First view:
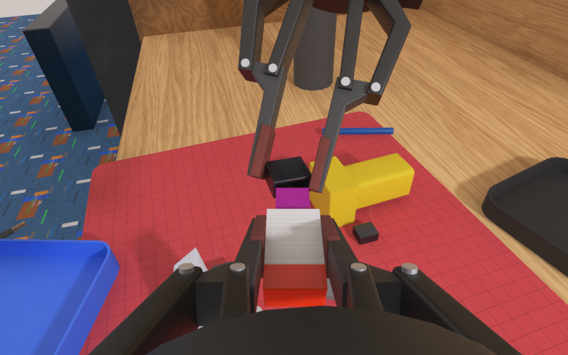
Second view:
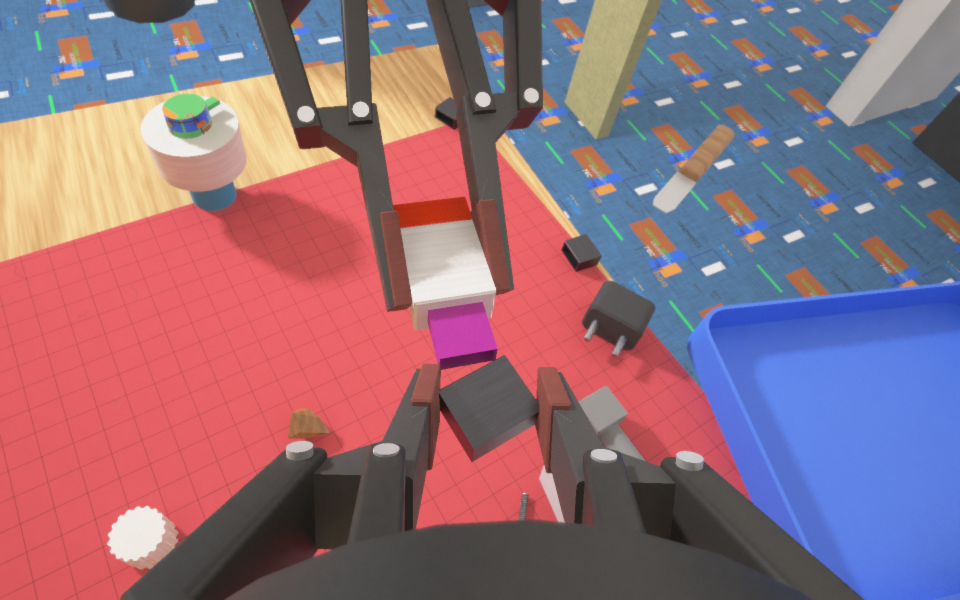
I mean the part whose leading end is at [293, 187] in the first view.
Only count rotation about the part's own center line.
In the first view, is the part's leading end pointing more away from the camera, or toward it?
toward
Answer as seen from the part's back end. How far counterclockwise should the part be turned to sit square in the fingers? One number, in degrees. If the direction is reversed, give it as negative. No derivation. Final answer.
3
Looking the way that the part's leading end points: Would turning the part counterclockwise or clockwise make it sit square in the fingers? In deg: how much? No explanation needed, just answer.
counterclockwise, 3°
